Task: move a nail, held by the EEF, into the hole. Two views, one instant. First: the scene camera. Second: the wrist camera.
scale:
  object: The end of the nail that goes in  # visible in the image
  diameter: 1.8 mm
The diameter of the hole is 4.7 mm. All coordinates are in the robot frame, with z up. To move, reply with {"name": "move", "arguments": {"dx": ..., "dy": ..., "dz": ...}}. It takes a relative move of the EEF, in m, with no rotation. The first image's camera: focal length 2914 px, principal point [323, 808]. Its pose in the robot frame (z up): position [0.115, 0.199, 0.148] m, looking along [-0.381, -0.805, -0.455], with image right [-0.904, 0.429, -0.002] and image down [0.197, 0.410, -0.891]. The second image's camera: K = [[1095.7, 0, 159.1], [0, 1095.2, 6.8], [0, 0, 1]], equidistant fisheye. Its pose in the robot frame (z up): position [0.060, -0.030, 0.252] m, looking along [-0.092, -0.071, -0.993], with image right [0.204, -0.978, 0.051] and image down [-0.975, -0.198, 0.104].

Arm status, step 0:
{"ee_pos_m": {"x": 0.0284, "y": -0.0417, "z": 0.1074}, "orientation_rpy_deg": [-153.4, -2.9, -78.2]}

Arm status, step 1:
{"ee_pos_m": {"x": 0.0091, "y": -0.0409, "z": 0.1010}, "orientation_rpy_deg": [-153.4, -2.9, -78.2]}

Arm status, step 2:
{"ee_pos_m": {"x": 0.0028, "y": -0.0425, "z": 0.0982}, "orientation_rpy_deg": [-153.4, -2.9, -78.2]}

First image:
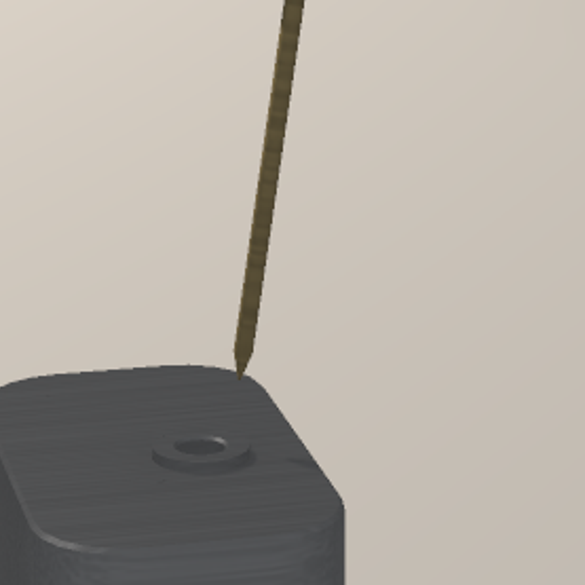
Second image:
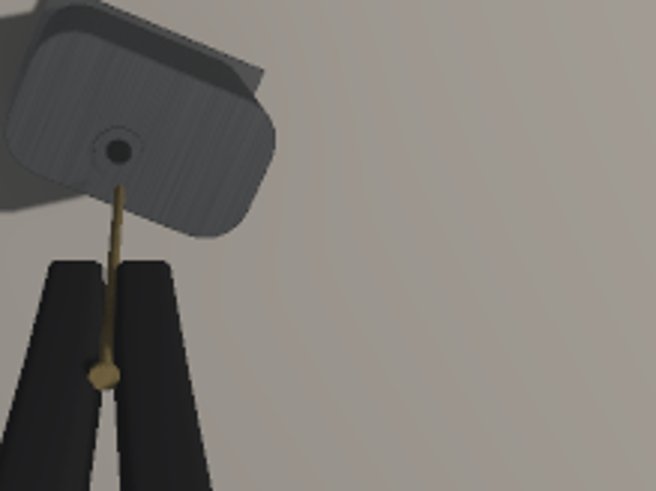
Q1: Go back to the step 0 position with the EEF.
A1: {"name": "move", "arguments": {"dx": 0.0256, "dy": 0.0008, "dz": 0.0092}}

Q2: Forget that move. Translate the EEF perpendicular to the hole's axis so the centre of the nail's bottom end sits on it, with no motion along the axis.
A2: {"name": "move", "arguments": {"dx": 0.0045, "dy": 0.0011, "dz": 0.0000}}

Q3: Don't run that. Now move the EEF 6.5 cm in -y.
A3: {"name": "move", "arguments": {"dx": 0.0000, "dy": -0.0650, "dz": 0.0000}}
